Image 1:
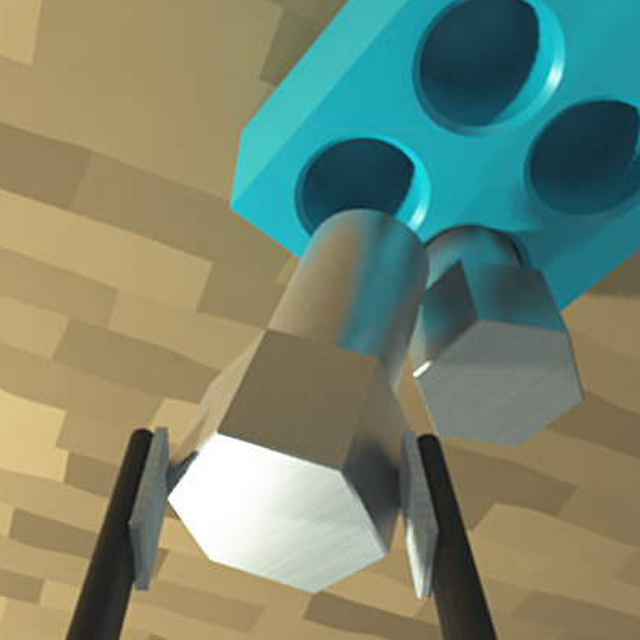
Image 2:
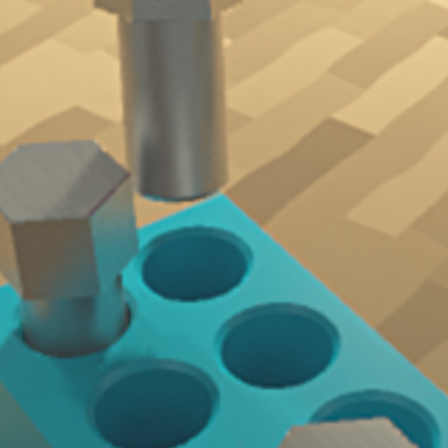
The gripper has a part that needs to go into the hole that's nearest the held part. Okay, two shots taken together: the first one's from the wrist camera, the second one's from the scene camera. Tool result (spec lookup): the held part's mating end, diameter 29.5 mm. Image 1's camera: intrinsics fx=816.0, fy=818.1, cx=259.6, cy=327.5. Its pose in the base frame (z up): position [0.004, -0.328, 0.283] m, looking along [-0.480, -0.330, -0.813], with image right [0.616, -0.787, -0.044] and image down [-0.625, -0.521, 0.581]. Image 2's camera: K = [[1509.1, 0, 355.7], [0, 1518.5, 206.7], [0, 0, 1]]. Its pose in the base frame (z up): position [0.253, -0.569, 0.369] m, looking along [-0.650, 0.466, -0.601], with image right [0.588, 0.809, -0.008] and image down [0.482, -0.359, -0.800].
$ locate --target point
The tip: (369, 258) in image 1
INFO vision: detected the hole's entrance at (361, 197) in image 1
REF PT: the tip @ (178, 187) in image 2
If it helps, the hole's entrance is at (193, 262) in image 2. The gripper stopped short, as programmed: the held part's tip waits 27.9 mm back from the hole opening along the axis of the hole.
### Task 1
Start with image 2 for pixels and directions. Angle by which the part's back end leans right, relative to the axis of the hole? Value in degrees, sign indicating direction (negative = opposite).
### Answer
2

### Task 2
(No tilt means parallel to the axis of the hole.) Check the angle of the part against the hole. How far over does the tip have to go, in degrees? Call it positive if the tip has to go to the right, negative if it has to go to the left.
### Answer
+2°

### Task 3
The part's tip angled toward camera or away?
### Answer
toward

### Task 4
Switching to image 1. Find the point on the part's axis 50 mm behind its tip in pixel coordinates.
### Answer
(315, 398)

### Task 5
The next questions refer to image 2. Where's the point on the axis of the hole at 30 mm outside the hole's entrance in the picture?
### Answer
(186, 181)

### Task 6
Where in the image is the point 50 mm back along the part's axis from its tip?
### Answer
(170, 16)

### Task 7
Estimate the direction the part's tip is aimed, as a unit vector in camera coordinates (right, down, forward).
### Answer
[0.01, 0.93, 0.36]

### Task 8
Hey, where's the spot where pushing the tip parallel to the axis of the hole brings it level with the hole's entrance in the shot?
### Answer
(185, 262)

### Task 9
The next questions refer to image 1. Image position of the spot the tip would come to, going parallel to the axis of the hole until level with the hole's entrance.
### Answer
(362, 205)

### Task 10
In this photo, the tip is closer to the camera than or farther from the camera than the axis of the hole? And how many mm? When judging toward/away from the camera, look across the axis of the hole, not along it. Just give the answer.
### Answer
Farther, 2 mm

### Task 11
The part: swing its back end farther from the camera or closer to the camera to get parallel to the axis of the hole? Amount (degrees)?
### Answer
Closer, 1°

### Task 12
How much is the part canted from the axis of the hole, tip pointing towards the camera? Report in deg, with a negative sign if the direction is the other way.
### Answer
1
